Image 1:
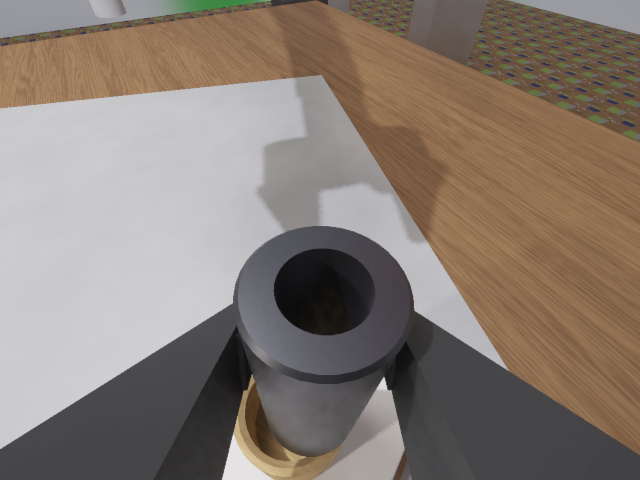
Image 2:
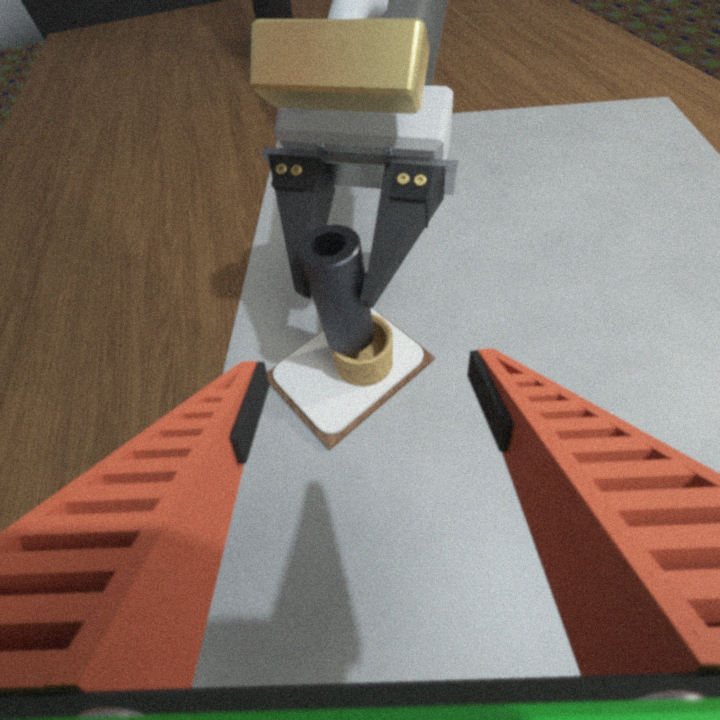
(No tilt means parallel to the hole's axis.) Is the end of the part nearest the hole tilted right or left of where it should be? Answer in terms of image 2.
right
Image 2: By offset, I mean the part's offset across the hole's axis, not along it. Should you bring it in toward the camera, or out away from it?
In toward the camera
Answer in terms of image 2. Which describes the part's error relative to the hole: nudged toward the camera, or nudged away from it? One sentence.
It's nudged away from the camera.
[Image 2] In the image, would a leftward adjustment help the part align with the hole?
No
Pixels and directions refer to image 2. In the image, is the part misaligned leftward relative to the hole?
Yes
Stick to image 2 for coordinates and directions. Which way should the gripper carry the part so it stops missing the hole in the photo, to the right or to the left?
It should carry it to the right.
